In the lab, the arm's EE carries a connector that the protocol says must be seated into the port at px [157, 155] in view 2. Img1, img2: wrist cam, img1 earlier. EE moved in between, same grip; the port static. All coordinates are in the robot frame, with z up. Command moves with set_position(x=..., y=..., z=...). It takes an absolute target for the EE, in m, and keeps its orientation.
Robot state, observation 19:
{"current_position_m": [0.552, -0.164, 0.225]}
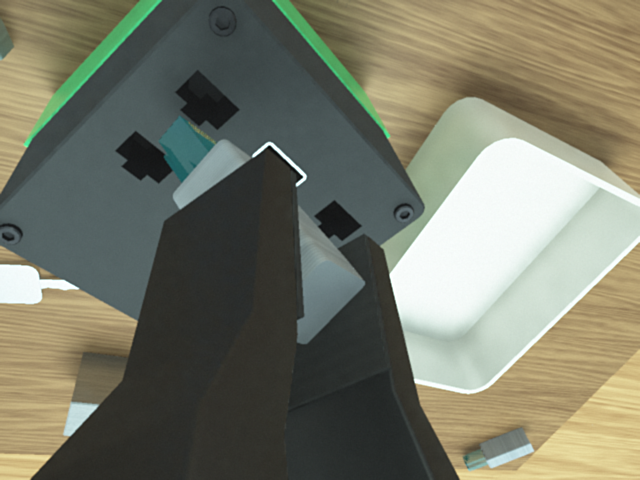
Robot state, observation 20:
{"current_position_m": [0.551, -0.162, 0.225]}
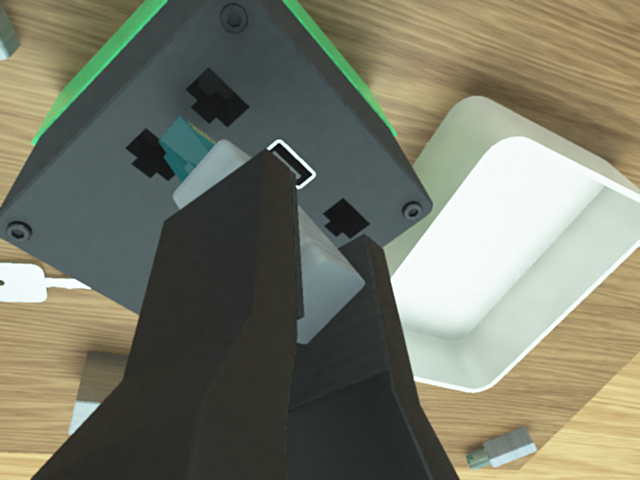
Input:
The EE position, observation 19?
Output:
[0.552, -0.164, 0.225]
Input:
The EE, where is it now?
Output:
[0.551, -0.162, 0.225]
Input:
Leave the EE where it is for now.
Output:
set_position(x=0.551, y=-0.162, z=0.225)
